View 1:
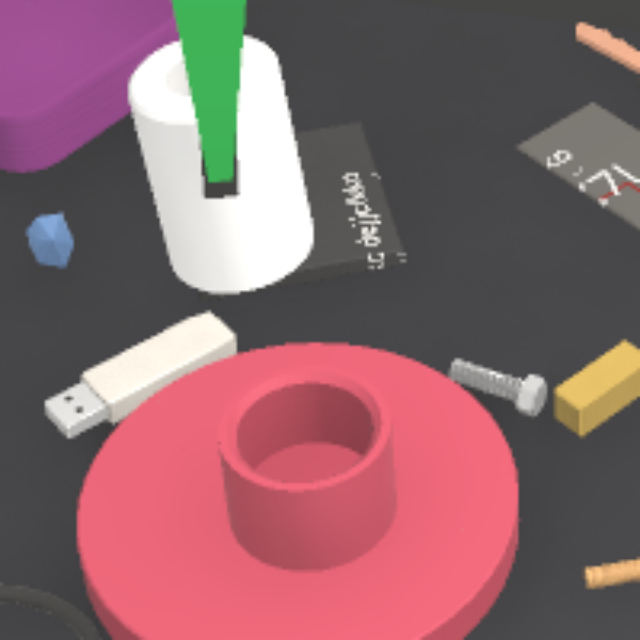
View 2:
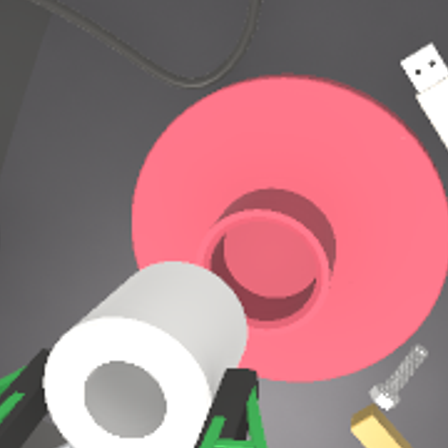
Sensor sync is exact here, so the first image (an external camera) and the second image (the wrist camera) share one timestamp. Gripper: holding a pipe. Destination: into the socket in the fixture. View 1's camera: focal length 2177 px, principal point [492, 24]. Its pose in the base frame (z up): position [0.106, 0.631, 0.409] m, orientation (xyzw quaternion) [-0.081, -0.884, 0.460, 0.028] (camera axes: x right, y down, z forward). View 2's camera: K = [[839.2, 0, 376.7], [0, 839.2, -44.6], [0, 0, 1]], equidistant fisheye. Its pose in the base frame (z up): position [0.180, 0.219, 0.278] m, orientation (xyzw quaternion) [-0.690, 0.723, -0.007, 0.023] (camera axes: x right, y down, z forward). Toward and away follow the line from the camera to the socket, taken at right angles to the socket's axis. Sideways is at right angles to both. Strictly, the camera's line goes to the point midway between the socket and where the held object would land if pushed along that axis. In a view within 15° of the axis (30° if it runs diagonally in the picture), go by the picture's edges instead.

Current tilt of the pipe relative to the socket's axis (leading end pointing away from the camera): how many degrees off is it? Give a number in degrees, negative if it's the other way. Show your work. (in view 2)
If it were straight, the pipe would be seen about 27° from end-on
It's seen about 22° from end-on
Its back end leans 27 - 22 = 5° toward the camera, so its leading end points away from the camera
=> 5

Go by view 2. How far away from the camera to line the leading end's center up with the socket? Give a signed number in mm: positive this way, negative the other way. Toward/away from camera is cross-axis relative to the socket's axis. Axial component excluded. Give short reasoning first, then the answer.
View 2: leading end at [179, 326], socket at [261, 274]
View 1: leading end at [242, 244], socket at [304, 425]
Let g be the gap along the axis, d the offset away from view 2's camera, and s the offset to the right in view 2
s ≈ -11.7 mm
In view 2 it looks 19.4 mm out along the axis: 0.37 g + 0.93 d + 0.06 s = 19.4
In view 1 it looks 39.5 mm out along the axis: 0.71 g - 0.36 d + 0.61 s = 39.5
Solving: g = 63.8 mm, d = -3.8 mm
=> 3.8
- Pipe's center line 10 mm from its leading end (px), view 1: [233, 208]
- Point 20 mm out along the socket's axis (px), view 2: [250, 297]
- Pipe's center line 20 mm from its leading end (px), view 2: [158, 355]
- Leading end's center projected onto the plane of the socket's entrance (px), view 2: [232, 245]
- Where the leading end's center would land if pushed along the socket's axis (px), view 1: [267, 456]
